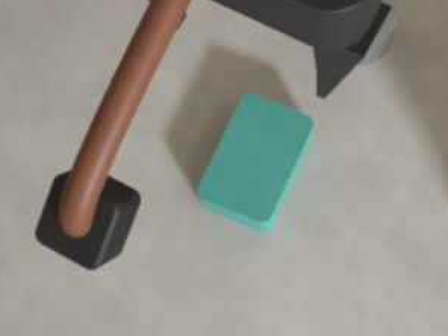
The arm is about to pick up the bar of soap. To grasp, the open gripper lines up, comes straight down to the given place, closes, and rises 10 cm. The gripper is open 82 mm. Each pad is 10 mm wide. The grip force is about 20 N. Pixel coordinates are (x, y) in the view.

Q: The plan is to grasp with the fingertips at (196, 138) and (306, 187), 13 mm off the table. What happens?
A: It's held firmly, and lifts cleanly.
